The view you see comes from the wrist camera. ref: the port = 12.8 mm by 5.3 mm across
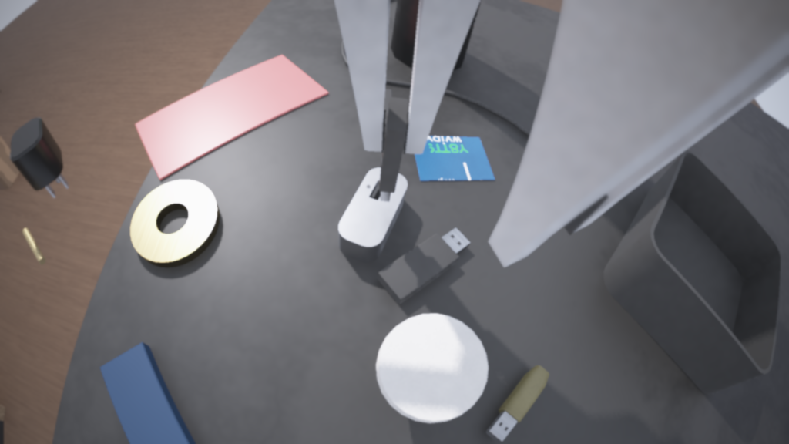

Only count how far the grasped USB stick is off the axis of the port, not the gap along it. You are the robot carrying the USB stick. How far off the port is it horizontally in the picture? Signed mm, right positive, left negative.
+4 mm
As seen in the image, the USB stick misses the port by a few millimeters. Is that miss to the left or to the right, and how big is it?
To the right, 4 mm
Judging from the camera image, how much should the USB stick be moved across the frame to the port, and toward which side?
4 mm toward the left
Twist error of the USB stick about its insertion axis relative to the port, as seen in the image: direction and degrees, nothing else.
counterclockwise 18.3°
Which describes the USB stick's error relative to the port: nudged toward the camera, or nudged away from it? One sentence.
It's nudged toward the camera.
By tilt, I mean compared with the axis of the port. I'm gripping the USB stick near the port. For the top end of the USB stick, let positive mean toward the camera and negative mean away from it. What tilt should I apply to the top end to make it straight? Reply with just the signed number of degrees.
-3.8
